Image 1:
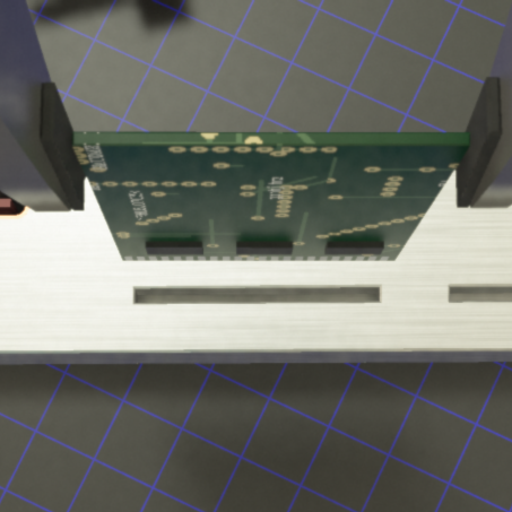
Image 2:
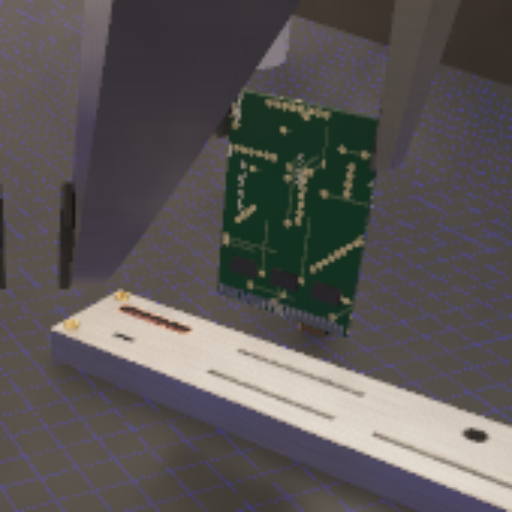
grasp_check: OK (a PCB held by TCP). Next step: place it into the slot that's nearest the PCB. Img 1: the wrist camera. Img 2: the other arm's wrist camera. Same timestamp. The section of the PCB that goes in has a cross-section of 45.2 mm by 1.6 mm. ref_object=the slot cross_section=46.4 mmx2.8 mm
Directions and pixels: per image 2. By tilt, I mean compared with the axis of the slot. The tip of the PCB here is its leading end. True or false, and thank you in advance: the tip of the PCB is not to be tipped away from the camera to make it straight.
True
